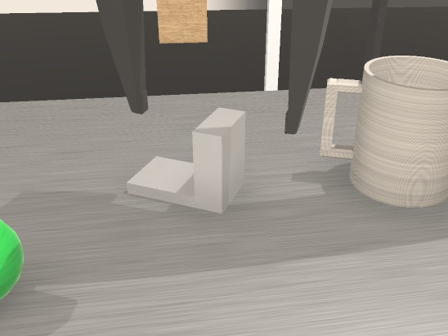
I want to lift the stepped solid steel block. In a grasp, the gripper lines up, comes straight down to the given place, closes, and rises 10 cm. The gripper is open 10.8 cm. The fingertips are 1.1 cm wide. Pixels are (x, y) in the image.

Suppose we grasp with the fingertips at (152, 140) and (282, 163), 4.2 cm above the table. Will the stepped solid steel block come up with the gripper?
Yes
